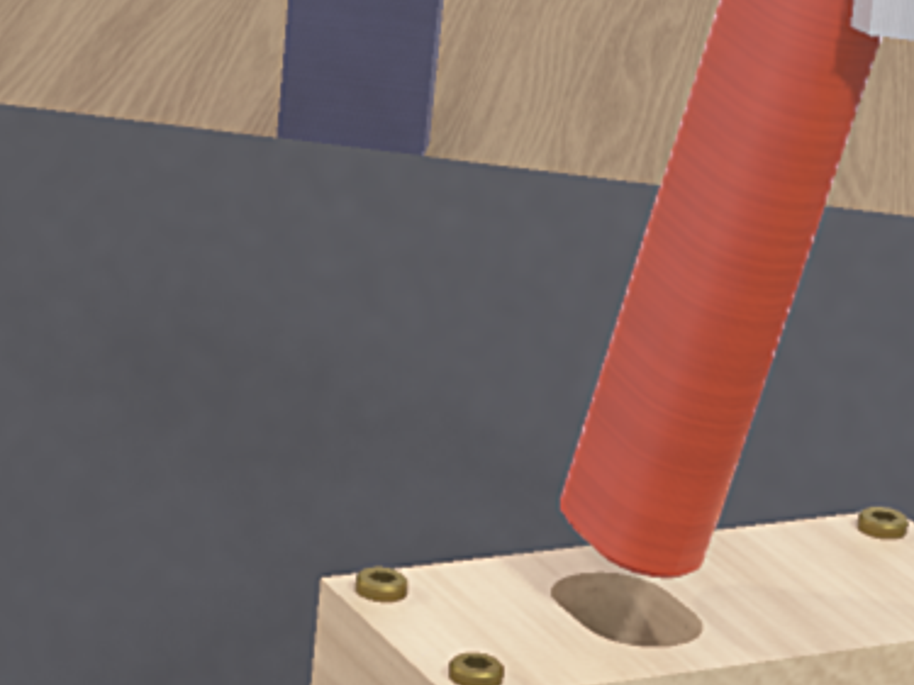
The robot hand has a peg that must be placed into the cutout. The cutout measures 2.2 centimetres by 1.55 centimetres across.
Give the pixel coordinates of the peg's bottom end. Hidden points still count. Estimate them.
[628, 540]

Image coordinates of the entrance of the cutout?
[626, 609]

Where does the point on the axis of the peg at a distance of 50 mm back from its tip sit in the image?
[752, 163]

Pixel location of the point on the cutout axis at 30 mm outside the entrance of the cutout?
[656, 380]

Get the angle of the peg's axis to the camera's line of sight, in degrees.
67°

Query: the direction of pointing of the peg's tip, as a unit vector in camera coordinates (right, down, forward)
[-0.24, 0.86, 0.45]

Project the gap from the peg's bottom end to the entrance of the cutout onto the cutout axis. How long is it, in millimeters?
8.3 mm

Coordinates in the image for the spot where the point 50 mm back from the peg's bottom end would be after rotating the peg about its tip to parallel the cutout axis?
[680, 147]

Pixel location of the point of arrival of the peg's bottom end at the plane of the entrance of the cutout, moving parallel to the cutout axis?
[620, 602]

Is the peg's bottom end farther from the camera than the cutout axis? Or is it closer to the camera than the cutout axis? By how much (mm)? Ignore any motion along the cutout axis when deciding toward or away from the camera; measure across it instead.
Farther, 1.8 mm

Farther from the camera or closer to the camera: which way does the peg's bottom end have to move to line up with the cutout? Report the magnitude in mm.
Closer, 1.8 mm

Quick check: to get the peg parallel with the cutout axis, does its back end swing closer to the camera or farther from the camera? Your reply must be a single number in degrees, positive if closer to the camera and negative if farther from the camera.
-1

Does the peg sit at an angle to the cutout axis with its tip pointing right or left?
Left

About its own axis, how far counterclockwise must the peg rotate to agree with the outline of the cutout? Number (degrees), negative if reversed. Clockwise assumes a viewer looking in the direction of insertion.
0

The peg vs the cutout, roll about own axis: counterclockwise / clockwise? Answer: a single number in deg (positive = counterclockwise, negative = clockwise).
0

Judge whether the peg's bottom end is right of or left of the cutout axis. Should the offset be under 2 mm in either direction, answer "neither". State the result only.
neither

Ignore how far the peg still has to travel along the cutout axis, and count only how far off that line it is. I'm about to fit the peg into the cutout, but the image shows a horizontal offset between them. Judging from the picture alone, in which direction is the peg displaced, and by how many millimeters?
Left, 0.9 mm.
